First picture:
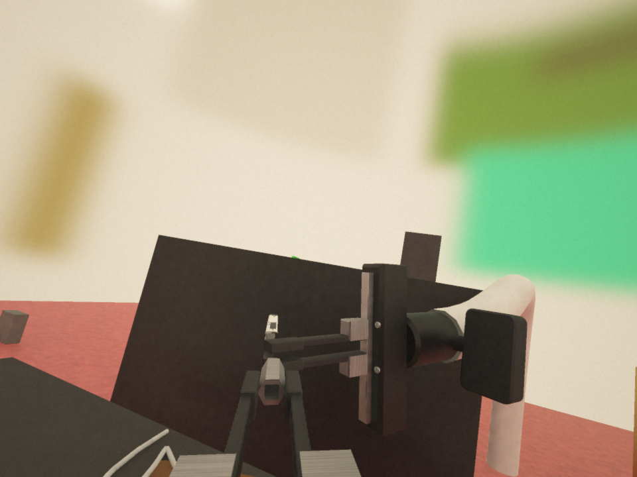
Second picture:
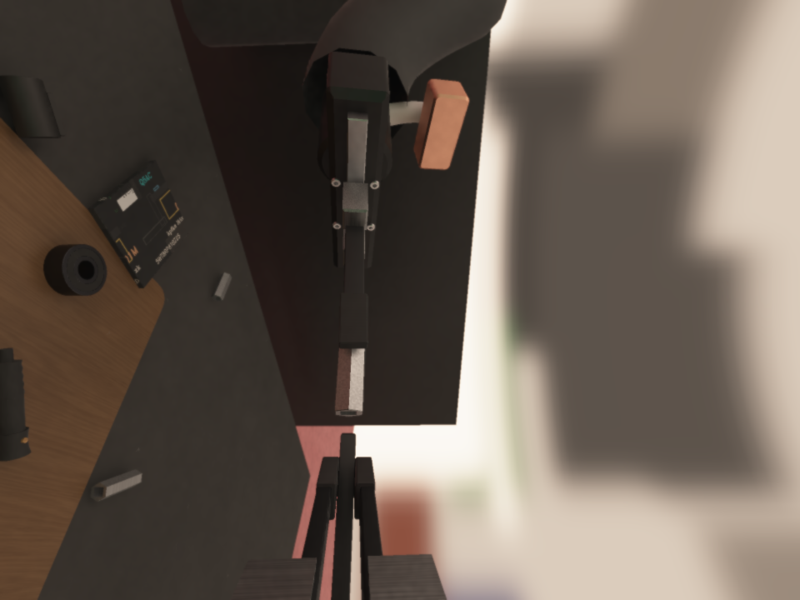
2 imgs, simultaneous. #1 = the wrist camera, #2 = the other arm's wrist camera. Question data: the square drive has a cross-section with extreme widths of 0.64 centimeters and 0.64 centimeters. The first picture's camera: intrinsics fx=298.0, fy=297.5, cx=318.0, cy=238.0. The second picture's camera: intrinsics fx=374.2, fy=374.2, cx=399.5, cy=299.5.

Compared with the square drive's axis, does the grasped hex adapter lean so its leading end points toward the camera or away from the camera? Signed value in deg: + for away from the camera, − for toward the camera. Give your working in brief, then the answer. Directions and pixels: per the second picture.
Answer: Leading end at (348, 413)
20 mm back along its center line: (350, 367)
If it were straight, that would be at (350, 367)
The difference has a component of 0.0 px away from the camera
At about 0.76 px/mm, that's 0.0 / 0.76 = 0.0 mm
Its tail end leans asin(0.0 / 20) = 0° that way
Answer: 0
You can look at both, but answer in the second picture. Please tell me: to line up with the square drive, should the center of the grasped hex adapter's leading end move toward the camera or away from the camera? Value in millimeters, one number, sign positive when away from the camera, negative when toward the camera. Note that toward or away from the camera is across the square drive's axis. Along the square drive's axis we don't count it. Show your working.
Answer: The second picture: leading end at (348, 413), square drive at (348, 434)
The first picture: leading end at (273, 368), square drive at (268, 363)
Let g be the gap along the axis, d the offset away from the second picture's camera, and s the offset to the right in the second picture
s ≈ -0.4 mm
In the second picture it looks 8.2 mm out along the axis: 0.99 g - 0.17 d = 8.2
In the first picture it looks 3.2 mm across the axis (right is positive): -1.0 d - 0.06 s = 3.2
Solving: g = 7.7 mm, d = -3.2 mm
Answer: +3.2
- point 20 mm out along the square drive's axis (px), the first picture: (266, 374)
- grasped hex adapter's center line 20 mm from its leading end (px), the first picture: (272, 380)
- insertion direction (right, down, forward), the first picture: [-0.13, 0.12, 0.98]
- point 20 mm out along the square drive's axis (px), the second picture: (350, 386)
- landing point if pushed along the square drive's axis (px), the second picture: (347, 432)
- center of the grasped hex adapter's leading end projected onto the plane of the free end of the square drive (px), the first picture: (273, 364)
